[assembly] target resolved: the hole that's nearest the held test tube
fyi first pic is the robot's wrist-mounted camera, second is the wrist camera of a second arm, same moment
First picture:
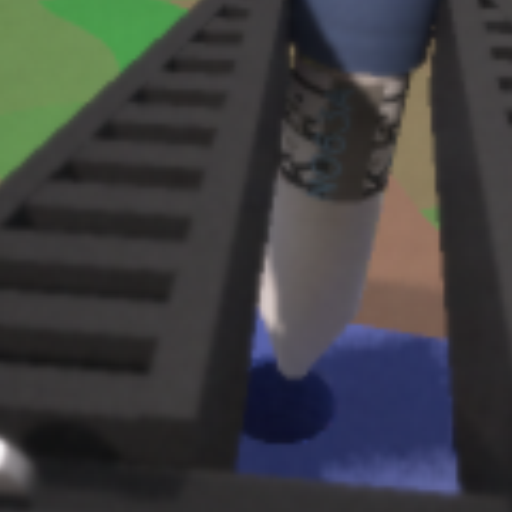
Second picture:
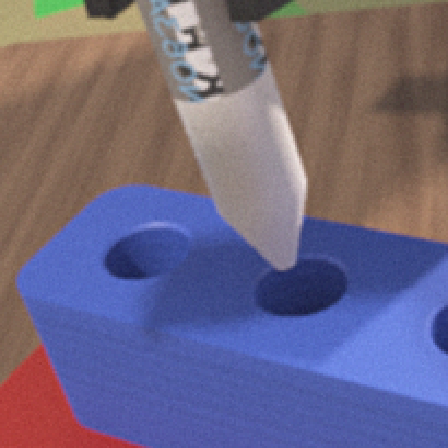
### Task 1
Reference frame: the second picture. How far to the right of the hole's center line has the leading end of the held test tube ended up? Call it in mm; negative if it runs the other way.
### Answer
-1.6
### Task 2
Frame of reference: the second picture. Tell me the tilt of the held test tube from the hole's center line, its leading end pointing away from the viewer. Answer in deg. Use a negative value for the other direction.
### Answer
-3
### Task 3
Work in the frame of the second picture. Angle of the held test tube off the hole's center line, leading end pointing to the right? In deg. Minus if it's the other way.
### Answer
+7
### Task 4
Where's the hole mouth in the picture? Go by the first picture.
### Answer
(279, 397)
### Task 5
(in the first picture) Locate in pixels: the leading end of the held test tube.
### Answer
(292, 369)
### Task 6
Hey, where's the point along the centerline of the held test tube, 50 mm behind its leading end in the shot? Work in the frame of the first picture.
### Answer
(361, 19)
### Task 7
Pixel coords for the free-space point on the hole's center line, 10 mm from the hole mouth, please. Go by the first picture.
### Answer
(281, 336)
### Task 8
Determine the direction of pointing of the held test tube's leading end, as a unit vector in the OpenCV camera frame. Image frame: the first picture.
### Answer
[-0.14, 0.91, 0.40]
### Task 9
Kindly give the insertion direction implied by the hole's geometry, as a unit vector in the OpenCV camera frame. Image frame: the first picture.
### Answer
[-0.01, 0.92, 0.40]
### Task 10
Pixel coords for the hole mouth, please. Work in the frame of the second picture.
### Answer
(300, 284)
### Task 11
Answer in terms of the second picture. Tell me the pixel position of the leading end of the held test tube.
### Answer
(285, 262)
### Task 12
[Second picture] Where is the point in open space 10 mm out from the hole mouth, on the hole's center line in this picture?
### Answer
(289, 229)
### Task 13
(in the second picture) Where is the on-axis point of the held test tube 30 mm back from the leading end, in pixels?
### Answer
(220, 78)
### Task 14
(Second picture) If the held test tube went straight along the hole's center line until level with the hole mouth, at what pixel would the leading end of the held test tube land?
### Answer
(290, 285)
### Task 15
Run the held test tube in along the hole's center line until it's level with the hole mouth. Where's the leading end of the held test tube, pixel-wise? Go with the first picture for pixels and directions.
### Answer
(291, 395)
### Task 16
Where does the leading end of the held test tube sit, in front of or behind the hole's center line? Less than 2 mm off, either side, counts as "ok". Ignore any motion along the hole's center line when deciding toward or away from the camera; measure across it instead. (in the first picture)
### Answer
ok
